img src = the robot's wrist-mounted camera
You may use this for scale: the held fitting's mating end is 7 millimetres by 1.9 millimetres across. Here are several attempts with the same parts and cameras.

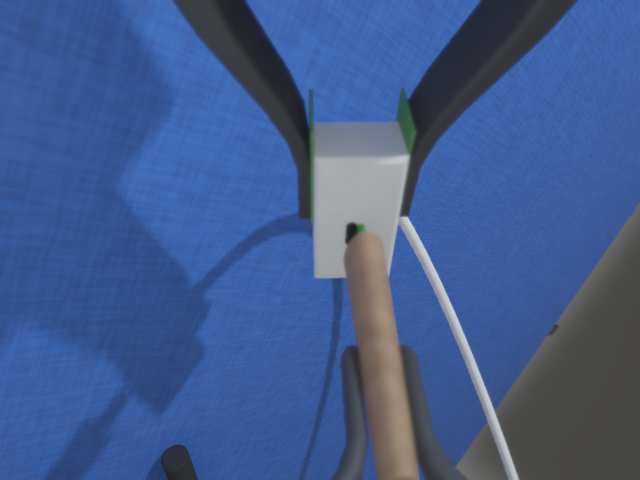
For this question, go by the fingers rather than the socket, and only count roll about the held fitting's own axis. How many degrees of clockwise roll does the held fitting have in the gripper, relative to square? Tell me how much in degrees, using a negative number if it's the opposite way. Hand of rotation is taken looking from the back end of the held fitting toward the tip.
0
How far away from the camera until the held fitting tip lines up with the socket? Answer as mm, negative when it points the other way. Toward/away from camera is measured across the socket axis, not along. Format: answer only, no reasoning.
0.8
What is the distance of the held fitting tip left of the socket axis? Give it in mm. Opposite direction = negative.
-2.2
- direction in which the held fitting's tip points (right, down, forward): [-0.05, -0.72, 0.70]

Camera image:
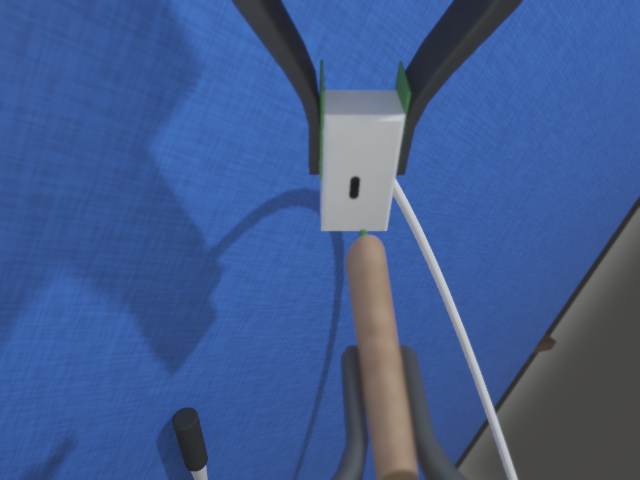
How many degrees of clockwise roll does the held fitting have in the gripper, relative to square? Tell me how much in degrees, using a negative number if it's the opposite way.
0
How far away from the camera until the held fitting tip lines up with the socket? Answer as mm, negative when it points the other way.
0.0
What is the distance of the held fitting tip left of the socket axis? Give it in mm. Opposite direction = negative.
0.0
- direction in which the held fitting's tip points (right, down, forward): [-0.03, -0.67, 0.74]

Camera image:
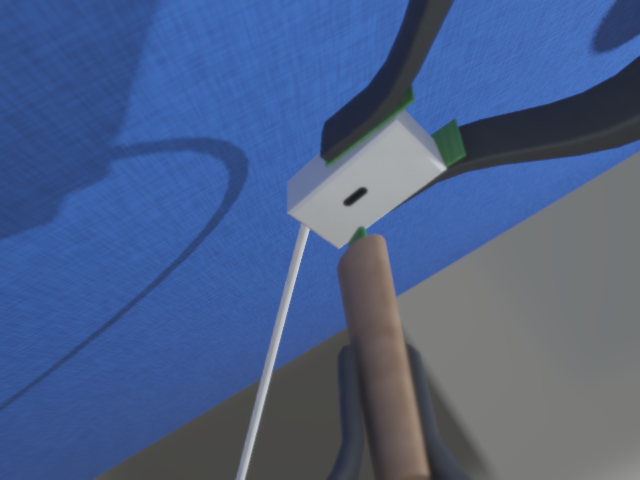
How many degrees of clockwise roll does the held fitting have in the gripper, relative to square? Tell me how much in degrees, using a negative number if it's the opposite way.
24
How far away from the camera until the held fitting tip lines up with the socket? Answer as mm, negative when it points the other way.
-0.9
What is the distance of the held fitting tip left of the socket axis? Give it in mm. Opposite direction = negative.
1.2
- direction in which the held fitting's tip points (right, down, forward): [-0.07, -0.70, 0.71]

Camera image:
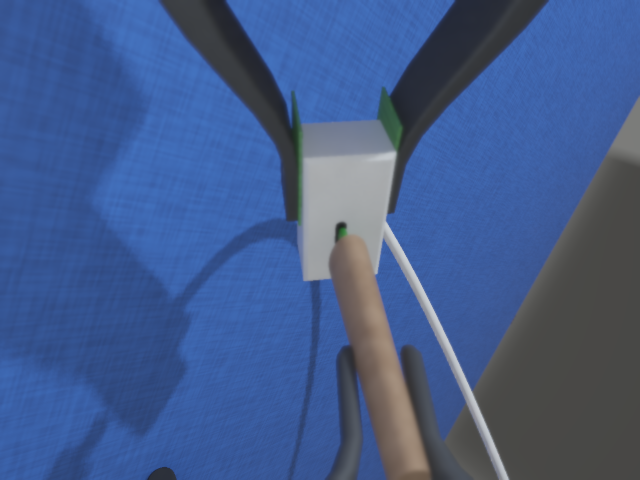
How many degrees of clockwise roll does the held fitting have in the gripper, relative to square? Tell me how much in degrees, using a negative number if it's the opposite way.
0
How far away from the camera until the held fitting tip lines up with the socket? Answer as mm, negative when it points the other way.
-0.5
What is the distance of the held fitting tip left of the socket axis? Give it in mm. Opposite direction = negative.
-0.1
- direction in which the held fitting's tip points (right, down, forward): [-0.15, -0.68, 0.72]
